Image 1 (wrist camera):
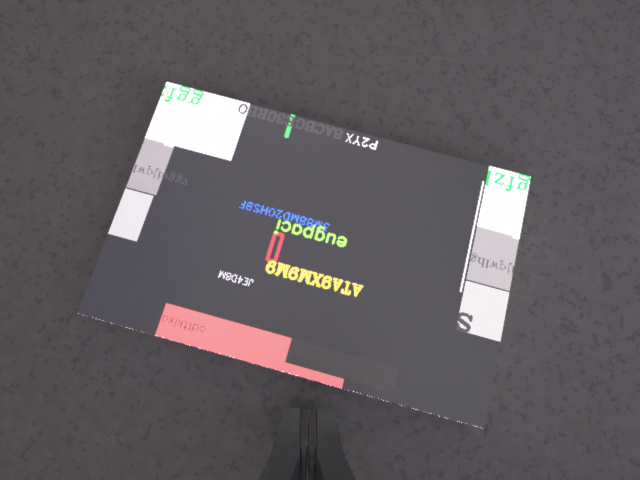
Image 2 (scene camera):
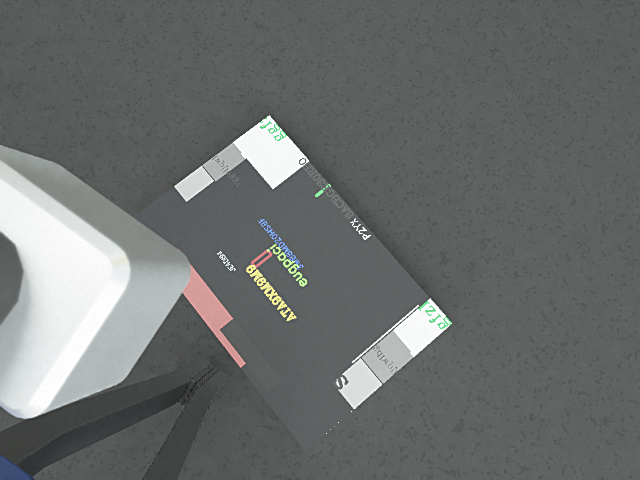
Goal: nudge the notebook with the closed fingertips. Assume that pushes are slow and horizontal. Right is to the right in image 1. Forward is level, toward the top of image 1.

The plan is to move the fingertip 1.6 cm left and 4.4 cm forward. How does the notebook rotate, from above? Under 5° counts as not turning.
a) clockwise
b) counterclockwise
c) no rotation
a

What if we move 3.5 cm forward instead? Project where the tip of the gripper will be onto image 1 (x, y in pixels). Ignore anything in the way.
(309, 321)

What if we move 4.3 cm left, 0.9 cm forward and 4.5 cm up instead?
(138, 416)
